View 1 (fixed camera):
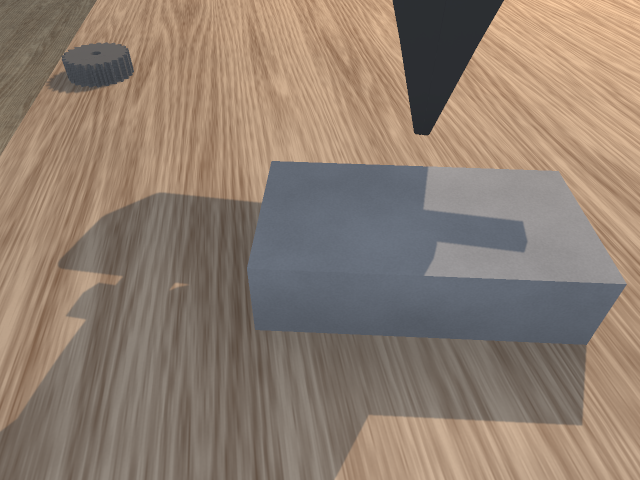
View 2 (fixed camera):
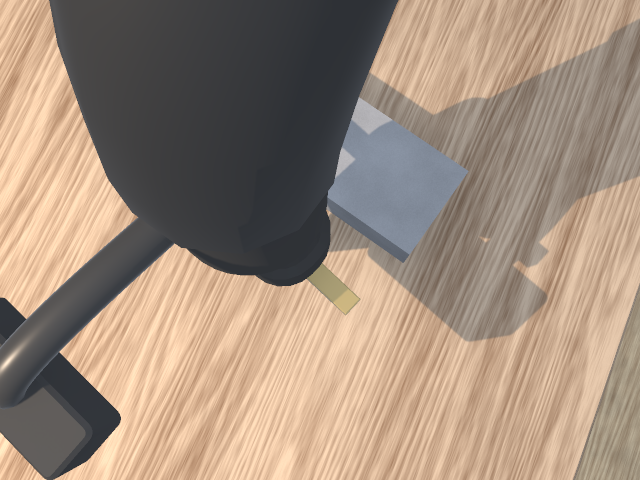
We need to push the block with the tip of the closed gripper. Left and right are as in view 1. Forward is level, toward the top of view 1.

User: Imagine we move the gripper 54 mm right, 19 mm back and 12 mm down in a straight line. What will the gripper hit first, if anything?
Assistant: Nothing
